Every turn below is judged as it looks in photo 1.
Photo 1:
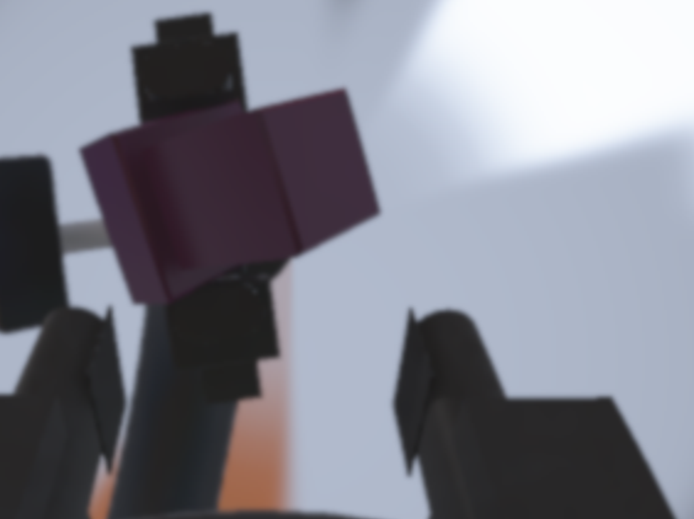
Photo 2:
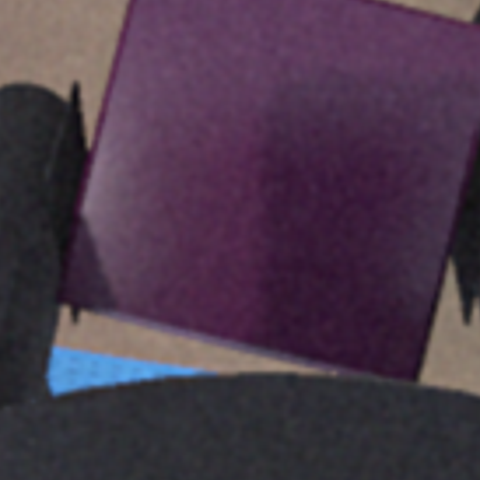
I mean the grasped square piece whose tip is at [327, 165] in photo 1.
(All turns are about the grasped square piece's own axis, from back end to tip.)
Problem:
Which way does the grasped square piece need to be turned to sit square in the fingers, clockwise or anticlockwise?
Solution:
Clockwise
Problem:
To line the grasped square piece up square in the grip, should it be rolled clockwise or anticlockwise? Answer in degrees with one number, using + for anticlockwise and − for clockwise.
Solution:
-13
